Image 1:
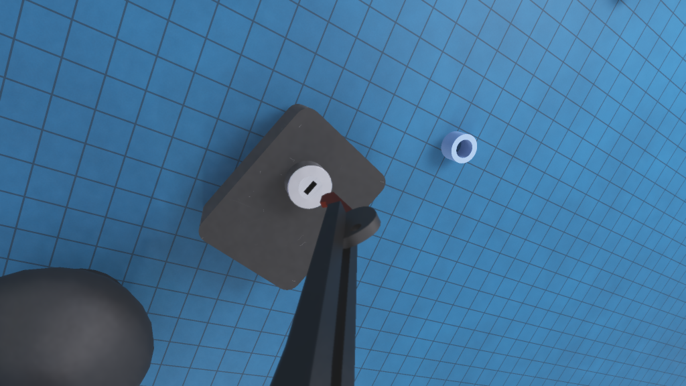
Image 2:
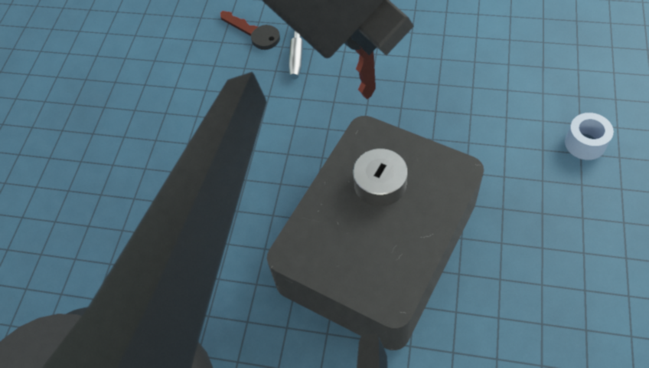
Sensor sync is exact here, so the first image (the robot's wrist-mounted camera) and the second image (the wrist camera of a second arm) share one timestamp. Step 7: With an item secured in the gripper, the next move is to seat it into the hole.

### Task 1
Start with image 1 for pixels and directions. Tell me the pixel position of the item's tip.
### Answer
(325, 197)
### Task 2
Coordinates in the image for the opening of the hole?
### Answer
(310, 187)
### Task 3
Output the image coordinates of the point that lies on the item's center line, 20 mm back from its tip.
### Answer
(337, 210)
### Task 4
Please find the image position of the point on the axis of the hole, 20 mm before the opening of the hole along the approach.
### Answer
(318, 199)
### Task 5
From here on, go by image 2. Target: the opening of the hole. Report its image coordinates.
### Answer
(380, 170)
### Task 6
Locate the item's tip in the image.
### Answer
(367, 96)
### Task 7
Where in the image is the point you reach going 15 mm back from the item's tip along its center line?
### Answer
(365, 71)
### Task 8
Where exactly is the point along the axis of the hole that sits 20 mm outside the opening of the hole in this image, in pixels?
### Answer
(380, 147)
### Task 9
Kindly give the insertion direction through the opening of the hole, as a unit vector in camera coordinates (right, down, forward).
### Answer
[0.08, 0.52, 0.85]
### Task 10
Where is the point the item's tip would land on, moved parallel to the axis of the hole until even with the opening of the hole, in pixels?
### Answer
(368, 155)
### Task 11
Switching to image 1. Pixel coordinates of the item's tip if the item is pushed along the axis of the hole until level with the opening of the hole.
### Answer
(305, 171)
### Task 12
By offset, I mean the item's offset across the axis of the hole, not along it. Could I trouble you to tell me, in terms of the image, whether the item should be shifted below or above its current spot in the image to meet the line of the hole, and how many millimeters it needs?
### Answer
Below, 10 mm
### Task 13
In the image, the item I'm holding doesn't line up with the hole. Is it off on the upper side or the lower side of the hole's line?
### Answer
upper
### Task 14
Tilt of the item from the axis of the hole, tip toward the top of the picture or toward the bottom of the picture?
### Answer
down
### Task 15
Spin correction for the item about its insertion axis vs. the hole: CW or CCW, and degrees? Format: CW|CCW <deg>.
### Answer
CCW 21.3
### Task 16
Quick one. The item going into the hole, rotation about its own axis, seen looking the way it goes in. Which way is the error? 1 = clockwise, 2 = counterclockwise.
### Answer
1
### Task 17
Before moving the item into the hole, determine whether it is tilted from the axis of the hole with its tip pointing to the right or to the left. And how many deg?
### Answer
0.6° right
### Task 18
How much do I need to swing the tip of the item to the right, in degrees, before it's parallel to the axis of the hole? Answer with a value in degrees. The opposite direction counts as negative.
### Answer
-0.6
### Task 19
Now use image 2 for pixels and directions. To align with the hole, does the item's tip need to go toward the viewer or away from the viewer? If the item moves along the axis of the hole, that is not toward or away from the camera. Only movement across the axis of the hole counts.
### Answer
toward
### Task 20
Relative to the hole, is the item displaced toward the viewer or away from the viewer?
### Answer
Away from the viewer
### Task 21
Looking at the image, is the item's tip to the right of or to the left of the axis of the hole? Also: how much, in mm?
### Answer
5 mm left
